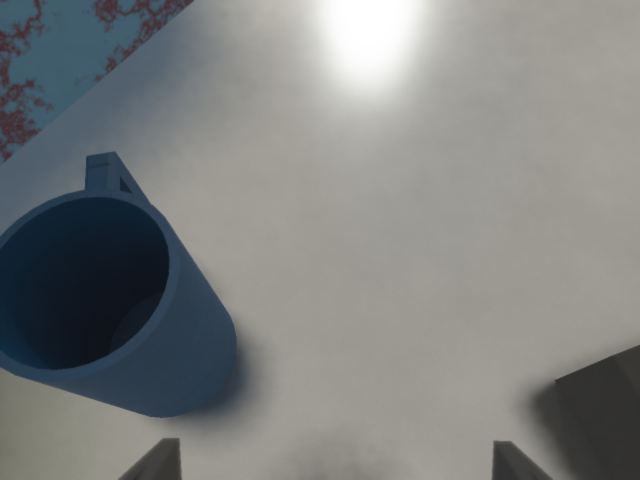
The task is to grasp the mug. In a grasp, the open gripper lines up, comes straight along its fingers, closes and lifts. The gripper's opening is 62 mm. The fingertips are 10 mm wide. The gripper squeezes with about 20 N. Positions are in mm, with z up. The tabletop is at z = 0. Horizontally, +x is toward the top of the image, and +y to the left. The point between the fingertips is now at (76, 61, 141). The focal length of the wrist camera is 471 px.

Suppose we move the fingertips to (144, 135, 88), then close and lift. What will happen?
It's held firmly, and lifts cleanly.
